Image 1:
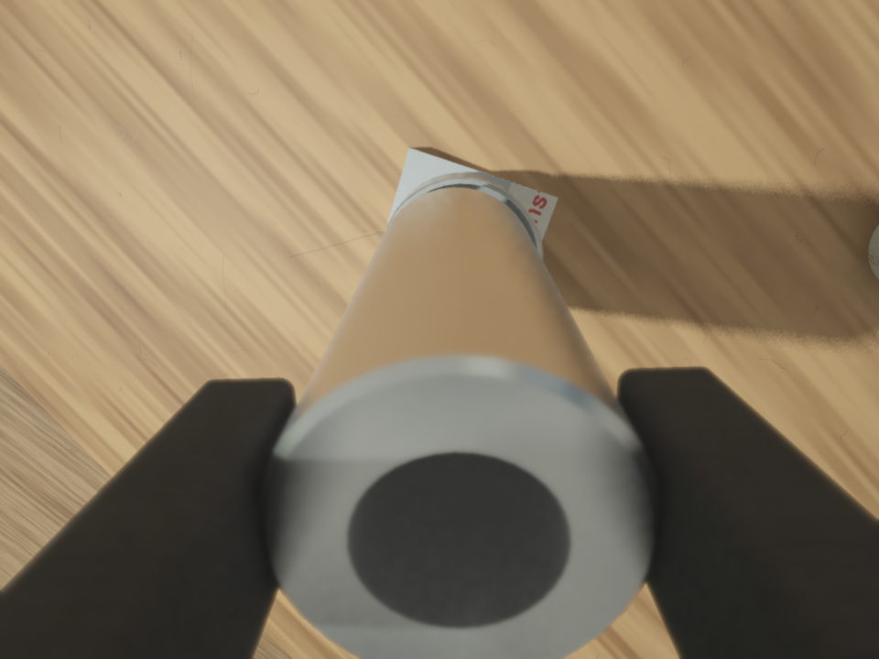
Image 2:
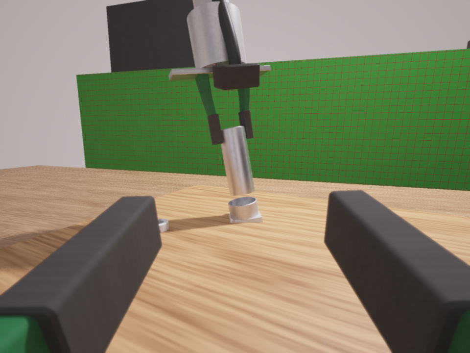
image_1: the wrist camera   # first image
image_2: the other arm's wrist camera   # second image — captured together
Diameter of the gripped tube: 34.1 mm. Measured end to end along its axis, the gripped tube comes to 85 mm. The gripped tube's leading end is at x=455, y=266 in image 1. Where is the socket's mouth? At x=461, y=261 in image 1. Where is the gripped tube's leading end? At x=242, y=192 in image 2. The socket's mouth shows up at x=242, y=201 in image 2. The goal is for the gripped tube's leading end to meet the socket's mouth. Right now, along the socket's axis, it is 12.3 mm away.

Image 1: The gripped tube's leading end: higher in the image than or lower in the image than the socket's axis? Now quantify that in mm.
2 mm higher
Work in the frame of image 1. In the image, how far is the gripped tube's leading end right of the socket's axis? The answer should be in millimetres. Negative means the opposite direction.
-2
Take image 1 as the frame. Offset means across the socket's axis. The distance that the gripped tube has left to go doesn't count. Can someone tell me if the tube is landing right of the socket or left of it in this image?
It's landing left of it.
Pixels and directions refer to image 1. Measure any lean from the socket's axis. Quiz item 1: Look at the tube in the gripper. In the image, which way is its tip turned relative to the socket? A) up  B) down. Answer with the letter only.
A
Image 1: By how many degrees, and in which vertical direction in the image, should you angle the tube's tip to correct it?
4° down
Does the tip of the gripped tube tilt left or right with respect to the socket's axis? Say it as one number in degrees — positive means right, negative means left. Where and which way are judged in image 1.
1
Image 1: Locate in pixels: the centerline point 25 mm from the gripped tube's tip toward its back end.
x=456, y=304
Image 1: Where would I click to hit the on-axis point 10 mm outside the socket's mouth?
x=462, y=271
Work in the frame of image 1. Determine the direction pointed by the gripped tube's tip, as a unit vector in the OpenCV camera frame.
[0.02, -0.37, 0.93]
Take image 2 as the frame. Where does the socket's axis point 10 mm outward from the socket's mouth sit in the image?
x=241, y=194
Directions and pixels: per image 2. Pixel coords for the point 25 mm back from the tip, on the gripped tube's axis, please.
x=239, y=174
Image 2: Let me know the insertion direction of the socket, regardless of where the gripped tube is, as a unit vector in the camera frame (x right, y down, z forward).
[0.16, 0.97, 0.19]
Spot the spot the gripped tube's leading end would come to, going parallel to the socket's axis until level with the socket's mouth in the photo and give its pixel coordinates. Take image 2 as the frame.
x=243, y=201
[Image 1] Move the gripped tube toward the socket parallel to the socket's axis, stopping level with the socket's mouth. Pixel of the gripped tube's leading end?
x=455, y=255
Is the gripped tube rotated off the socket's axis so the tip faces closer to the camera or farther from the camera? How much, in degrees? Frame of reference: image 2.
4 deg closer
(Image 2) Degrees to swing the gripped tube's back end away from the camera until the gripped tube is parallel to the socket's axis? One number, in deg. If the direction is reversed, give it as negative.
-4
